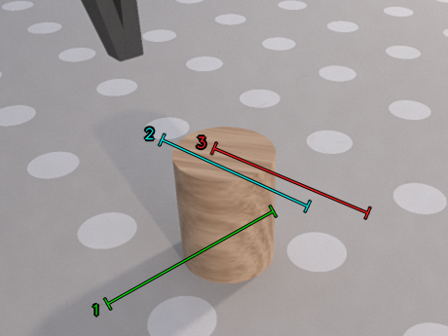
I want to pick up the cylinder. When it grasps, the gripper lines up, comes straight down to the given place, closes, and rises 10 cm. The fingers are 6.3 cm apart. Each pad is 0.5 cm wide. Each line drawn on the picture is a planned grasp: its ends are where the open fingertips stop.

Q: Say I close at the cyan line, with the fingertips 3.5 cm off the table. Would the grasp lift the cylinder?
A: Yes
